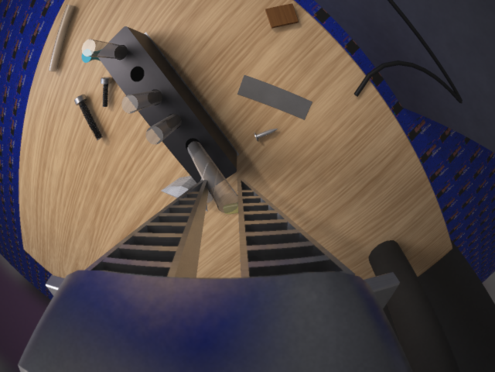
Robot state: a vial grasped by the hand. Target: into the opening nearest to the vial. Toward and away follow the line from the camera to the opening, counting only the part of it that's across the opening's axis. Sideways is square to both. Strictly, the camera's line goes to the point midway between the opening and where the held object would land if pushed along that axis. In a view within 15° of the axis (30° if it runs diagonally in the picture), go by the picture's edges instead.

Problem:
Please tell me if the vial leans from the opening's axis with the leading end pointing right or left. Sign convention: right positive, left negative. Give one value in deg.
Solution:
-19
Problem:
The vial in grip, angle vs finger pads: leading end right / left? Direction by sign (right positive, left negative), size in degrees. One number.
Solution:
-20
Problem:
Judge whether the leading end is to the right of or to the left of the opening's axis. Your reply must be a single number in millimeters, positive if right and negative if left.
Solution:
2
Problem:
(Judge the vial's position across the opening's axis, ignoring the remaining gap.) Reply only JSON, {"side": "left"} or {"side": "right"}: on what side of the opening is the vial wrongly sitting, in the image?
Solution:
{"side": "right"}
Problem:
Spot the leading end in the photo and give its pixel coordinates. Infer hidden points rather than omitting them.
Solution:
[194, 147]
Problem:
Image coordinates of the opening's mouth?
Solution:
[193, 145]
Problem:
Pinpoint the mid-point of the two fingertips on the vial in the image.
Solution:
[222, 185]
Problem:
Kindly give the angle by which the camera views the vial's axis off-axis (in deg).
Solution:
22°
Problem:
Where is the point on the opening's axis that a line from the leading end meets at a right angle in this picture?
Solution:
[192, 146]
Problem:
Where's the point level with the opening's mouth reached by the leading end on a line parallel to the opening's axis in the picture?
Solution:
[195, 146]
